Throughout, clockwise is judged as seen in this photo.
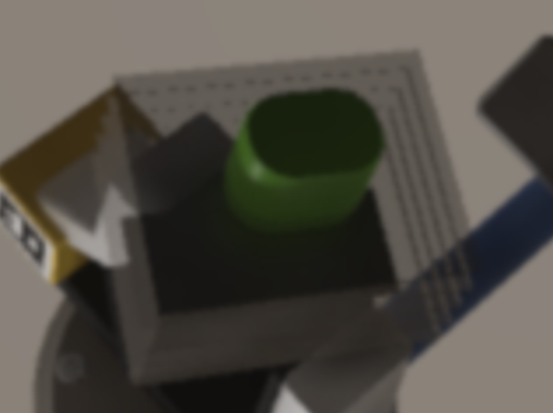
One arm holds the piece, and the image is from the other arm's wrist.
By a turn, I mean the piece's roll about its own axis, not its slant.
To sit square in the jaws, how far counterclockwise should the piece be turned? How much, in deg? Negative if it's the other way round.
29.4
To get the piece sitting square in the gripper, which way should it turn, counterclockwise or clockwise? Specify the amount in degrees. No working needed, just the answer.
Counterclockwise, 29.4 degrees
